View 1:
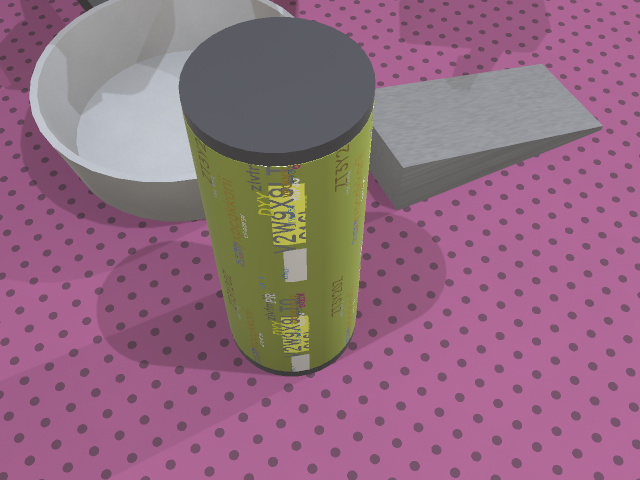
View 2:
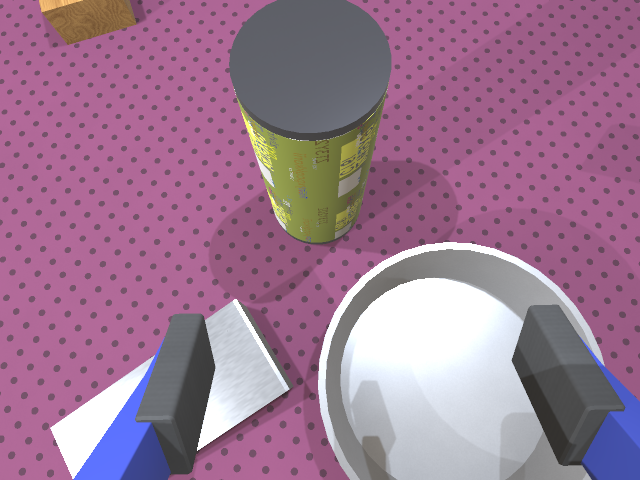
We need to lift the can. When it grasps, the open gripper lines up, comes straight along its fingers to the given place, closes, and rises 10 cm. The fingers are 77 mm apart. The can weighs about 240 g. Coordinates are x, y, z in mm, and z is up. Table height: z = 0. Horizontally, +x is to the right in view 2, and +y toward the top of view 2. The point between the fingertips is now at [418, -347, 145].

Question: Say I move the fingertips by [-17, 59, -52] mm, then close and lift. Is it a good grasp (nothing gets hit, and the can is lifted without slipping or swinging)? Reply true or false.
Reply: false

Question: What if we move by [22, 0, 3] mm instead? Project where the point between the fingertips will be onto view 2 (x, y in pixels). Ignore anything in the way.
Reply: [458, 336]

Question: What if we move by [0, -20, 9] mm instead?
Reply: [370, 426]

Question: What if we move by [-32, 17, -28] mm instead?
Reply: [255, 290]

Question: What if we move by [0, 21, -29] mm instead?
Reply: [355, 275]

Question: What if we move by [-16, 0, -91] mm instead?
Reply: [310, 350]

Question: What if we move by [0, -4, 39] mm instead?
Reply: [384, 350]

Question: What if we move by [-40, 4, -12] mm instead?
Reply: [217, 324]
